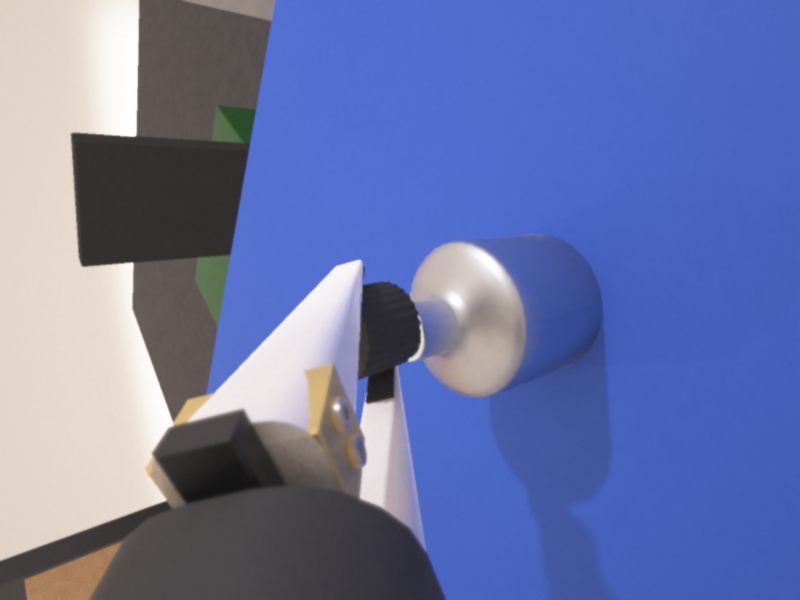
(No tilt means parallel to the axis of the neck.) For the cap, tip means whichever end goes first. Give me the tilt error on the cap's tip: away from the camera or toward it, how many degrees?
Away from the camera, 9°

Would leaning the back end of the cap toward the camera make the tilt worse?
Yes

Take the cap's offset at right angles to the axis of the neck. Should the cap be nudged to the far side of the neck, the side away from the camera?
Yes

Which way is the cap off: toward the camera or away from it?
Toward the camera, 12 mm.

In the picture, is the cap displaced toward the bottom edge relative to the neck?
No

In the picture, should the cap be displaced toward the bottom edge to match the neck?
Yes

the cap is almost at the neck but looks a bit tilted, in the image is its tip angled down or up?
its tip is angled up.
